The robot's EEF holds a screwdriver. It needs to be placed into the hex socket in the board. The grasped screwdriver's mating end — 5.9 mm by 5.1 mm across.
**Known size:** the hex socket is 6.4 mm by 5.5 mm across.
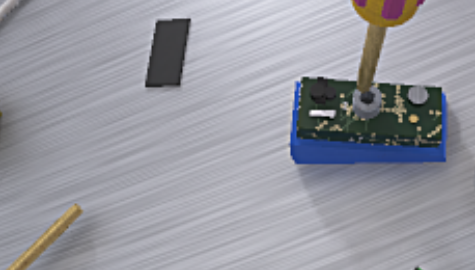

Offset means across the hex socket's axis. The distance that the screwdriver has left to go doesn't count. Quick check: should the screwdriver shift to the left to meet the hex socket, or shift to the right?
It should shift to the right.
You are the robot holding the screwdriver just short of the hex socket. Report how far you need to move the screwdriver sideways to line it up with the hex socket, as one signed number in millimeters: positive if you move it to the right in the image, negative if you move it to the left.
+2.2 mm
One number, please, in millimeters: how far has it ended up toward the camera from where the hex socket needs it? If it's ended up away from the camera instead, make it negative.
-2.8 mm
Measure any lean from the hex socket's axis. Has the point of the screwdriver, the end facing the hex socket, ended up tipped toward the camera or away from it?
Away from it
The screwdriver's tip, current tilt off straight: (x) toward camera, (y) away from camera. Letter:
y
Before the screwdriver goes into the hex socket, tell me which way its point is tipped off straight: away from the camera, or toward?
Away
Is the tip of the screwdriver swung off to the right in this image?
No.
